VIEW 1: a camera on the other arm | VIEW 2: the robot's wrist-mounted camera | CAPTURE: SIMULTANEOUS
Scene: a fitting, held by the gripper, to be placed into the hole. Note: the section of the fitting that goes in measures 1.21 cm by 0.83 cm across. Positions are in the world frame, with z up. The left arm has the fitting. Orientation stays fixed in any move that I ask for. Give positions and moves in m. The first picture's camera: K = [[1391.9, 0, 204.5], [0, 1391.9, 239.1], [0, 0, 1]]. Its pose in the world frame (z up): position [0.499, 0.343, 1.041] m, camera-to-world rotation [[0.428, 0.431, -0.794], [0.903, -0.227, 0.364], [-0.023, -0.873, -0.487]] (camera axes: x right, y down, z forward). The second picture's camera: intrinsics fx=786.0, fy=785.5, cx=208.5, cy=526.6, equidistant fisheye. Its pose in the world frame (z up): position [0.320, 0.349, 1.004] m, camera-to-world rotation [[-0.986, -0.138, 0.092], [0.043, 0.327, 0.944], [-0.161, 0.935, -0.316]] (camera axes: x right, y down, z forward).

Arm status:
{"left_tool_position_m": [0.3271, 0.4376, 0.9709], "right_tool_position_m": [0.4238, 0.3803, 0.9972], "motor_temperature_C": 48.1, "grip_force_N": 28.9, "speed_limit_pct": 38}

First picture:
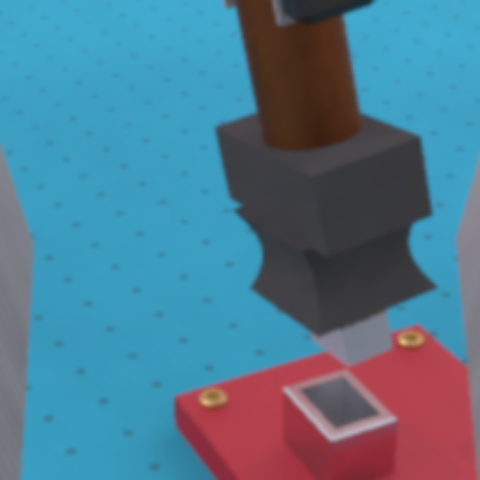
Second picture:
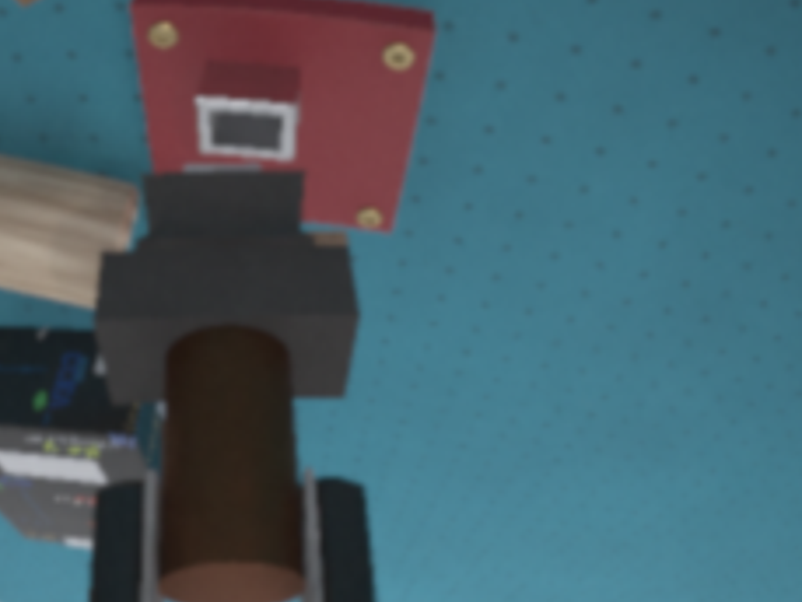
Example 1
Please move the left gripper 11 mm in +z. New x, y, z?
[0.3271, 0.4376, 0.9819]
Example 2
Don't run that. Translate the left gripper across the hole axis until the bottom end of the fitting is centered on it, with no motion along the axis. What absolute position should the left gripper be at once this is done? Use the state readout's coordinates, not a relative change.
[0.3251, 0.4367, 0.9709]
